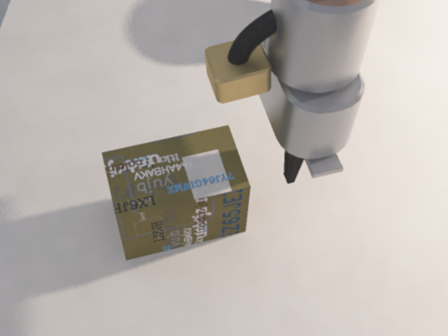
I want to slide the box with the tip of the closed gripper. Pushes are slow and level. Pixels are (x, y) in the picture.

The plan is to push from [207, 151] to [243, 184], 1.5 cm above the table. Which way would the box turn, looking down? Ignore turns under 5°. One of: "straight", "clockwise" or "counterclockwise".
clockwise
